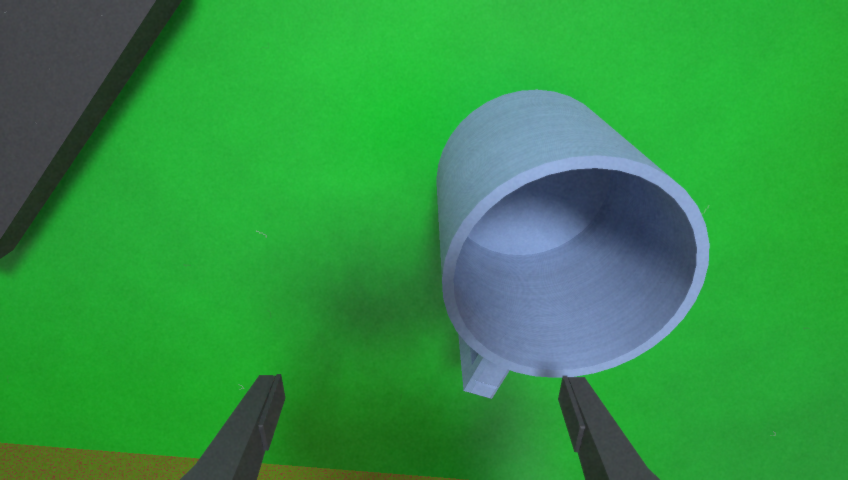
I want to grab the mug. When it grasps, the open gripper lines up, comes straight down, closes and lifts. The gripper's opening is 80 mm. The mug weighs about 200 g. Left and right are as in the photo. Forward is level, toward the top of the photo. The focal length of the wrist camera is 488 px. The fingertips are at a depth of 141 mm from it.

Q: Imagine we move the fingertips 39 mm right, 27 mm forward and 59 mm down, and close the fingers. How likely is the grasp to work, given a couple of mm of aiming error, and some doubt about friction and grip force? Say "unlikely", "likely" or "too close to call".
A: unlikely

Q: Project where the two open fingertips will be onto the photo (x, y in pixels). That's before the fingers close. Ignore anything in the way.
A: (420, 212) and (637, 213)

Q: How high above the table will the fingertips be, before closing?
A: 41 mm

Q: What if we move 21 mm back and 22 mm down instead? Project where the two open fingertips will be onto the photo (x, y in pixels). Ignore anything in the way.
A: (307, 382) and (536, 384)

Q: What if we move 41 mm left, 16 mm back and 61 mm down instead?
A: (227, 304) and (420, 305)
